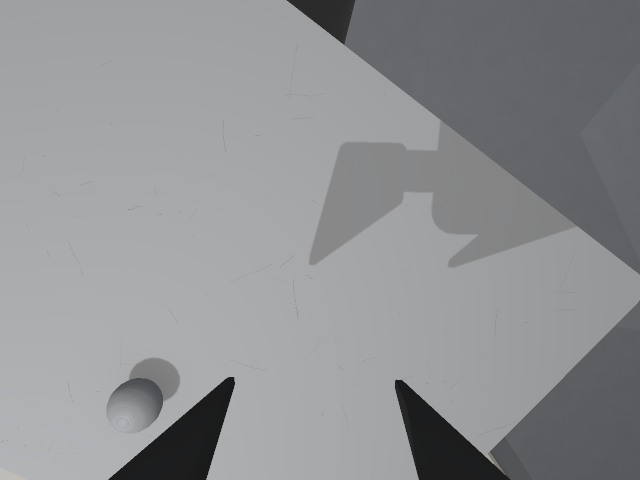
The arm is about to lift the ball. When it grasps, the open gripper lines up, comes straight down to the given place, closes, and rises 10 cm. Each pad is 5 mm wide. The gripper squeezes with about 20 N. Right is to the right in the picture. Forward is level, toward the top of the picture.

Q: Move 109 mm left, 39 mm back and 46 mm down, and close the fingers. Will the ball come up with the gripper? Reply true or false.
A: false

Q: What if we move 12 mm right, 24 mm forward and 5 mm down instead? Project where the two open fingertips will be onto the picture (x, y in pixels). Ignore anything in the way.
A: (262, 325) and (423, 328)

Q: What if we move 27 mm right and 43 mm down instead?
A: (300, 332) and (427, 334)

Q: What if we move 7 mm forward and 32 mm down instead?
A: (247, 331) and (383, 334)
